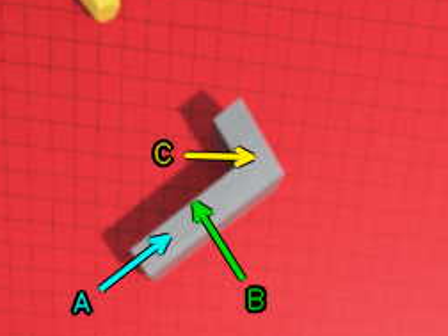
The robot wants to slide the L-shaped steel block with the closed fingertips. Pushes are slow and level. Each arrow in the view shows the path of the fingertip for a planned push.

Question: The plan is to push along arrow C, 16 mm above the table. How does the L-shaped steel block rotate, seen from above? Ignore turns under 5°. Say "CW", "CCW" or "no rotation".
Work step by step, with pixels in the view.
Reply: The push goes from (187, 155) to (251, 157).
In the view, it goes mostly right.
The center of mass is at (212, 202).
The push's line passes above the center of mass.
Pushing right, above the center of mass, turns it clockwise.
Answer: CW
